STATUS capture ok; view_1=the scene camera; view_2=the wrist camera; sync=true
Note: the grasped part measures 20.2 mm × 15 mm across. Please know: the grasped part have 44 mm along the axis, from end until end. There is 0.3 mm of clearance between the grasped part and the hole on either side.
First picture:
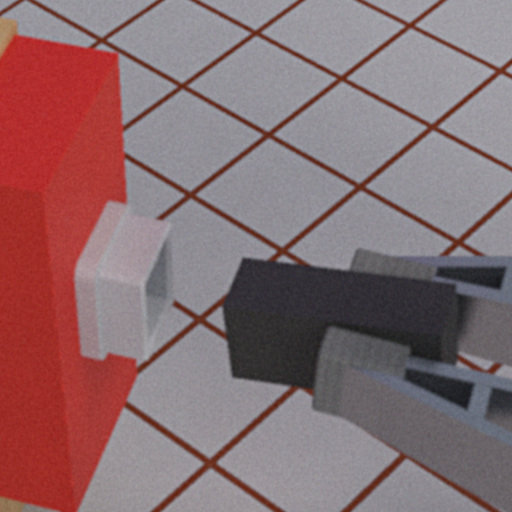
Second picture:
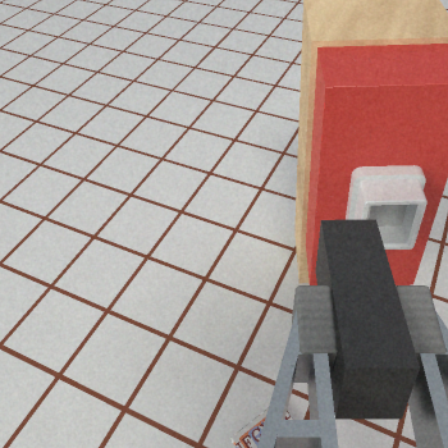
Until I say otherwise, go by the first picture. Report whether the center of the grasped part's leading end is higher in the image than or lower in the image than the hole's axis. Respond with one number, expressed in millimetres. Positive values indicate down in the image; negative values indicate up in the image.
1.7
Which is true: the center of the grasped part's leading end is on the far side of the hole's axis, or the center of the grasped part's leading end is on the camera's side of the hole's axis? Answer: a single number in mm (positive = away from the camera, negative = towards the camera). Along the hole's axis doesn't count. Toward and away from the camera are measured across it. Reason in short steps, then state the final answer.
The first picture: tip at [237, 317], hole at [159, 292]
The second picture: tip at [344, 246], hole at [390, 227]
Let g be the gap along the axis, d the offset away from the first picture's camera, and s the offset downward in the first picture
s ≈ 1.7 mm
In the first picture it looks 16.7 mm out along the axis: 0.97 g + 0.24 d = 16.7
In the second picture it looks -13.6 mm across the axis (right is positive): 0.41 d - 0.91 s = -13.6
Solving: g = 24.5 mm, d = -29.4 mm
=> -29.4
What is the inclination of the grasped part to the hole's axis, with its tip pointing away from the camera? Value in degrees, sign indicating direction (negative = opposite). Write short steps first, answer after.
If it were straight, the grasped part would be seen about 79° from end-on
It's seen about 74° from end-on
Its rear end leans 79 - 74 = 5° towards the camera, so its tip points away from the camera
=> 5
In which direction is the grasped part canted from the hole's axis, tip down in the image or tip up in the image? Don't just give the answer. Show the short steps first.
Tip at [237, 317]
30 mm back along its center line: [380, 337]
If it were straight, that would be at [380, 348]
The difference has a component of 11.5 px up in the image
At about 4.99 px/mm, that's 11.5 / 4.99 = 2.3 mm
Its rear end leans asin(2.3 / 30) = 4° that way, so its tip points down in the image
=> down
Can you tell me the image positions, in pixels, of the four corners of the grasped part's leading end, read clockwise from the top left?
[242, 256], [251, 328], [231, 377], [221, 306]
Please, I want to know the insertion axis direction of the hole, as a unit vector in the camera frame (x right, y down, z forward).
[-0.95, -0.19, 0.25]
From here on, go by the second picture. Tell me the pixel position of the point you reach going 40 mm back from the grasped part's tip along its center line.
[371, 377]
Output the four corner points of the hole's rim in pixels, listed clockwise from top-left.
[371, 207], [418, 206], [407, 245], [364, 246]
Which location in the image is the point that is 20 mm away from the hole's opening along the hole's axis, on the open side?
[403, 275]
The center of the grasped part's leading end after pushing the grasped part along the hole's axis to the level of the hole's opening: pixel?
[334, 185]
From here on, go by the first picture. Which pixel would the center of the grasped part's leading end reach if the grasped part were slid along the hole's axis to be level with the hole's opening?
[125, 293]
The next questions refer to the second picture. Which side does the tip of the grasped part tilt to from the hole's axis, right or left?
left
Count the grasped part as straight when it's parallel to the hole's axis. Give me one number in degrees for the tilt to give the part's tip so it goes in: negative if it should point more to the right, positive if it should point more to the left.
-2°
